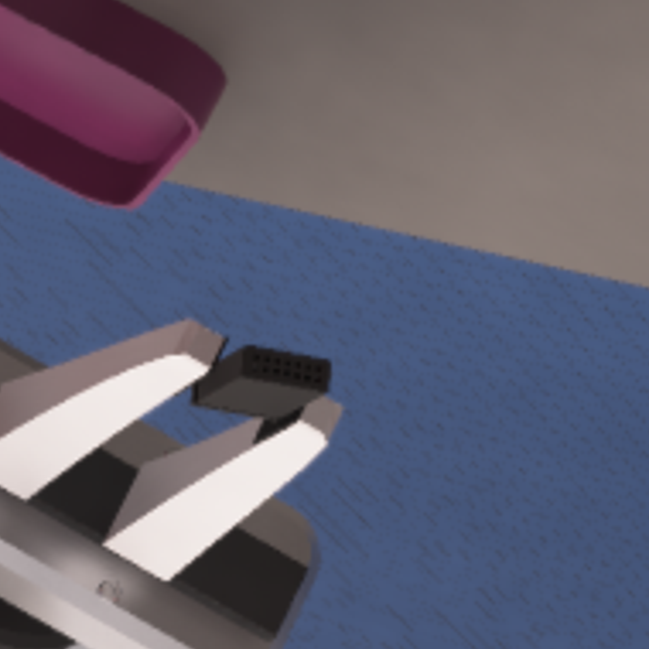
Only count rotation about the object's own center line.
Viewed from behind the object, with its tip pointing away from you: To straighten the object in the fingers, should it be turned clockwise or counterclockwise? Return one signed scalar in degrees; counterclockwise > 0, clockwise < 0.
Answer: 20

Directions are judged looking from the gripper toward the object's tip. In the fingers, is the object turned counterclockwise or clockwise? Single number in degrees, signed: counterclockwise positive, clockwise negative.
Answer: -20

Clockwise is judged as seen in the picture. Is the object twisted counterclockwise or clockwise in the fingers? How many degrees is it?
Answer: counterclockwise, 20 degrees
